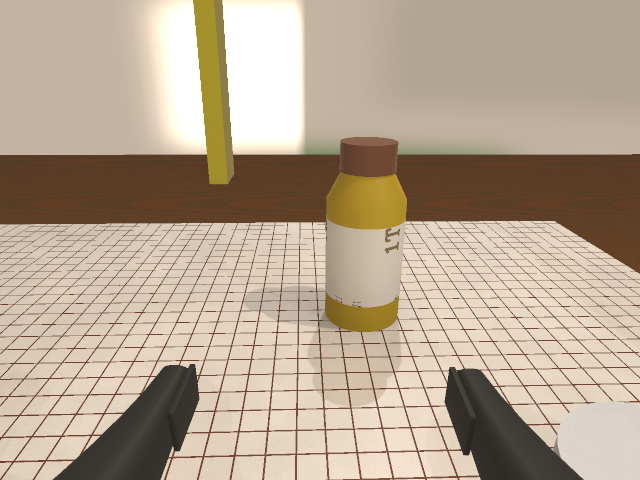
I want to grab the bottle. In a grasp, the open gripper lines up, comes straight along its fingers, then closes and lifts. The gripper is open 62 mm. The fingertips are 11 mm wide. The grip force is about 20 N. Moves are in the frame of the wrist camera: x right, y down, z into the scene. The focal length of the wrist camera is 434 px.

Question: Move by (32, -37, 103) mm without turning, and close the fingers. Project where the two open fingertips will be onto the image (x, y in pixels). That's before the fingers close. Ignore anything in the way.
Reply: (322, 235) and (449, 236)

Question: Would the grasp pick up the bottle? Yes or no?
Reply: No

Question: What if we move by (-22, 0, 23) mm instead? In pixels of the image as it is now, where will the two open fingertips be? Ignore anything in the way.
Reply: (145, 356) and (350, 358)

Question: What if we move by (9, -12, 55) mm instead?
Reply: (261, 302) and (427, 304)

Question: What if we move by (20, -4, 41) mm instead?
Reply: (289, 331) and (469, 333)

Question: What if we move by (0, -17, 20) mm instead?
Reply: (217, 303) and (426, 305)

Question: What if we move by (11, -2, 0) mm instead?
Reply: (240, 372) and (489, 375)

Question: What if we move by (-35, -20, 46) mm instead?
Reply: (136, 282) and (309, 284)

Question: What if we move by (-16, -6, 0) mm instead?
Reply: (133, 359) and (382, 362)

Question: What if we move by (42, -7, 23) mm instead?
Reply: (356, 334) and (561, 336)
